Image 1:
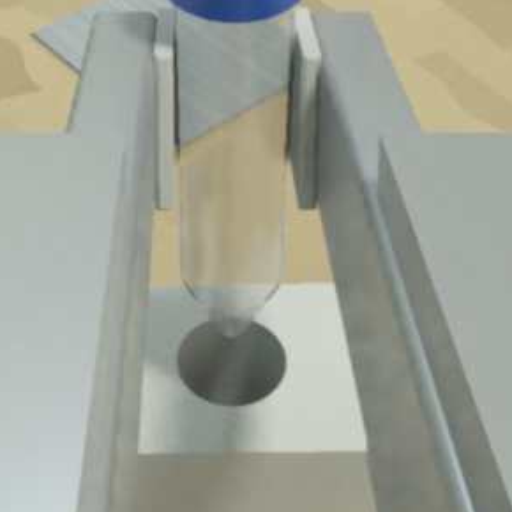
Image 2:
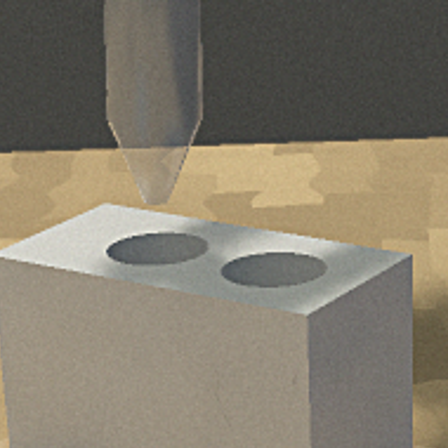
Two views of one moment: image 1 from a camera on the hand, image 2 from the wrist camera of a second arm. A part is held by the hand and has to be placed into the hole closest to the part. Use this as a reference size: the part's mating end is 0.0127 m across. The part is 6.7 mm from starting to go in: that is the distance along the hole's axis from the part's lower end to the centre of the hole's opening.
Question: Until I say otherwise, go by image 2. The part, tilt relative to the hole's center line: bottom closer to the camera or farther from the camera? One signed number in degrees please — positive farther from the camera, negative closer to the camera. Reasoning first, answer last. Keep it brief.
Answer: Bottom at [155, 201]
20 mm back along its center line: [153, 54]
If it were straight, that would be at [146, 55]
The difference has a component of 1.2 px farther from the camera
At about 1.74 px/mm, that's 1.2 / 1.74 = 0.7 mm
Its rear end leans asin(0.7 / 20) = 2° that way, so its bottom points closer to the camera
Final answer: -2
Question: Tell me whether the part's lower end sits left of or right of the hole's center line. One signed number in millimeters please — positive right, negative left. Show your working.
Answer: Bottom at [155, 201], hole at [157, 248]
Gap along the axis ≈ 6.7 mm
Pushed straight in, it lands at [158, 248]
Its miss has a component of 1.1 px right
Scale that way ≈ 7.21 px/mm
Offset = 1.1 / 7.21 = 0.2 mm
Final answer: 0.2
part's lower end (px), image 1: [231, 326]
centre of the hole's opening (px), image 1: [231, 360]
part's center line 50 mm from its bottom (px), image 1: [234, 22]
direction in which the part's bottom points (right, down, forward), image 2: [0.01, 0.91, 0.42]
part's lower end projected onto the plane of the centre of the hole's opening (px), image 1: [230, 360]
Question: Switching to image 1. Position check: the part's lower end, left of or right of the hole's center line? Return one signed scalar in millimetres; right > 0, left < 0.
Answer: -0.1
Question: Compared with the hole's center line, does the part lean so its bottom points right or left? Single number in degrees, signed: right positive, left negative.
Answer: 1
